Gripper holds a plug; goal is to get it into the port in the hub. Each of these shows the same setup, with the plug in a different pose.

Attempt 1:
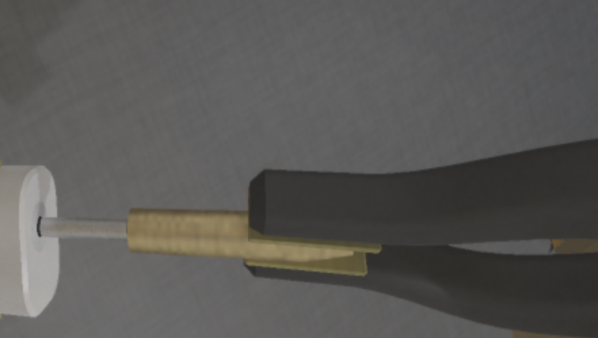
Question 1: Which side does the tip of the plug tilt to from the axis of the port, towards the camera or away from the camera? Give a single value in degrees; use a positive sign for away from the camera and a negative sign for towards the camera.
1

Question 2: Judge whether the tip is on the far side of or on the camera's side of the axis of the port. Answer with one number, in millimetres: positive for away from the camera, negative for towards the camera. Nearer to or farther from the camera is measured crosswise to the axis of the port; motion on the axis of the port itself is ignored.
0.0
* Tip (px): (40,226)

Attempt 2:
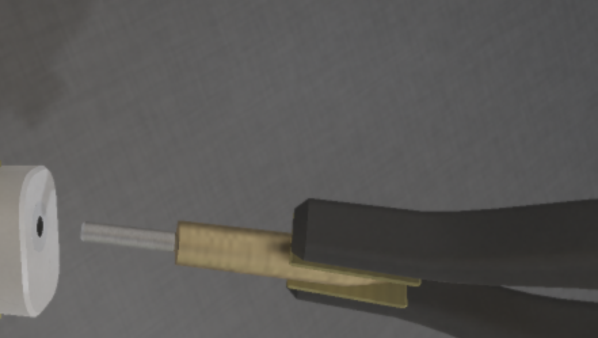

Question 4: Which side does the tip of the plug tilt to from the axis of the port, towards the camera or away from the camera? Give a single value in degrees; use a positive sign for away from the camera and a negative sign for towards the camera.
-11

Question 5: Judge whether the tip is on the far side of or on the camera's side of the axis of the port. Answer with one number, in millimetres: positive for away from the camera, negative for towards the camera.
0.9
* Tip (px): (81,231)

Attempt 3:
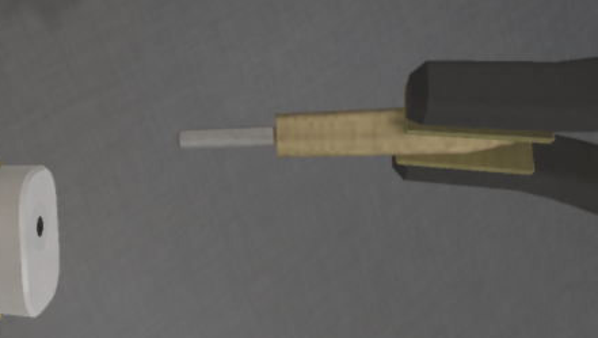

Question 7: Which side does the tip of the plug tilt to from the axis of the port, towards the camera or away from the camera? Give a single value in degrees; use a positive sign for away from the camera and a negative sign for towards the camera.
2

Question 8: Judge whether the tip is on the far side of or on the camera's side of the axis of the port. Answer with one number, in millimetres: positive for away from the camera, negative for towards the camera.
10.2
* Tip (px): (177,139)
